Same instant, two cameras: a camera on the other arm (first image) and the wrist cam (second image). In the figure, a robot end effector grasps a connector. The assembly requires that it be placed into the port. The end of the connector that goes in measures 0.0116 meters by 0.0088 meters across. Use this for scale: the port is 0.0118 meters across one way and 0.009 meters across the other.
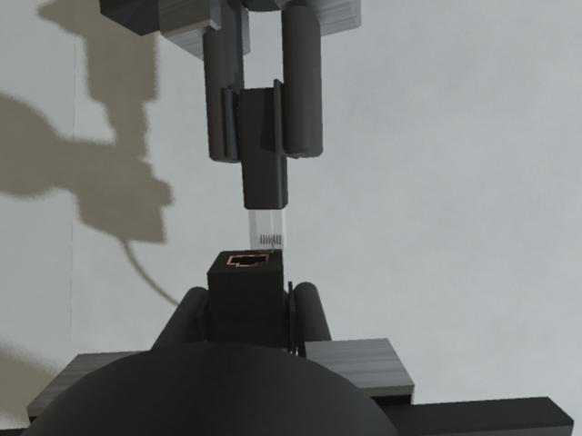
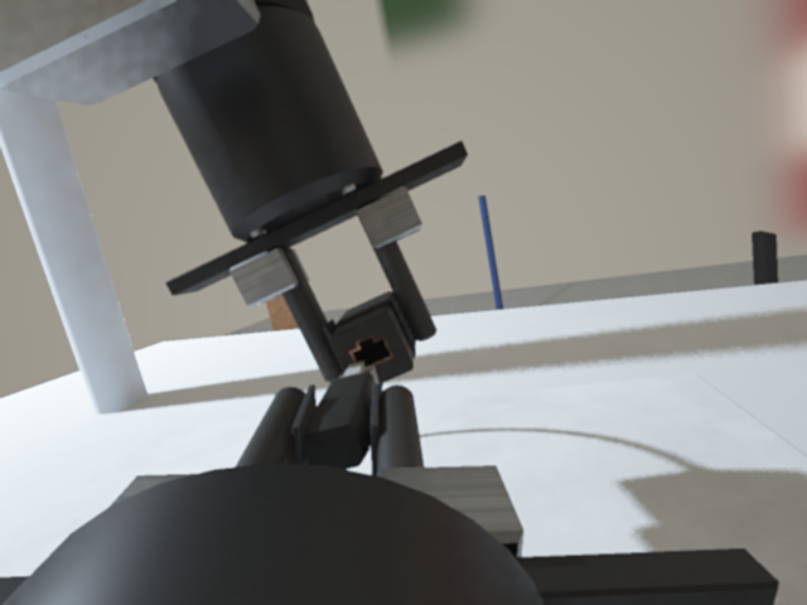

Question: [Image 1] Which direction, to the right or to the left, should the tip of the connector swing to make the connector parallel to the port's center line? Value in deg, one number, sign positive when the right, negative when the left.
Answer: -0.3
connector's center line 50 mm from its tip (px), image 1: [261, 97]
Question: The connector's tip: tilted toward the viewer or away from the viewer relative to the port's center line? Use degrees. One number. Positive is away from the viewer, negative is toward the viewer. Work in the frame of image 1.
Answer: 2.1
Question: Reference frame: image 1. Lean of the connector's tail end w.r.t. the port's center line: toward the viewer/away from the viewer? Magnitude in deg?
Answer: toward, 2.1 degrees
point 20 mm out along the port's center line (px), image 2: [366, 373]
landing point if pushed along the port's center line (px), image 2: [361, 375]
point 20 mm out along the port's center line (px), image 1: [245, 200]
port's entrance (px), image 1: [248, 259]
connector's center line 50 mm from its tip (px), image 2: [334, 445]
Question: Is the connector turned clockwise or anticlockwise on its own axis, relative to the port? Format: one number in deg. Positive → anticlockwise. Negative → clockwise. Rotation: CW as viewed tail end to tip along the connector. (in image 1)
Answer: -11.2
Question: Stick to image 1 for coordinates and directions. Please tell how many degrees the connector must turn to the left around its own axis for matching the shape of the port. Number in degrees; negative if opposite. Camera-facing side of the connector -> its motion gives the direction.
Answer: -11.2
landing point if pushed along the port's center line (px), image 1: [269, 253]
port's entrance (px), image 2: [371, 354]
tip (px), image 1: [268, 248]
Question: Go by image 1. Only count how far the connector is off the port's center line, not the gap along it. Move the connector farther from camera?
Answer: No
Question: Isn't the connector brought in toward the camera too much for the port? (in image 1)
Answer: No
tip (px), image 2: [360, 377]
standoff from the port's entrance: 2.0 mm
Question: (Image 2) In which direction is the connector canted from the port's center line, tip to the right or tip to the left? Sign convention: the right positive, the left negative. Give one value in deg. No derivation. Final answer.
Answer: 1.3
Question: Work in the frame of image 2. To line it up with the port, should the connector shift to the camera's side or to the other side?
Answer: the camera's side
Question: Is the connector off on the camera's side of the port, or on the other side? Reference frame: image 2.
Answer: the other side
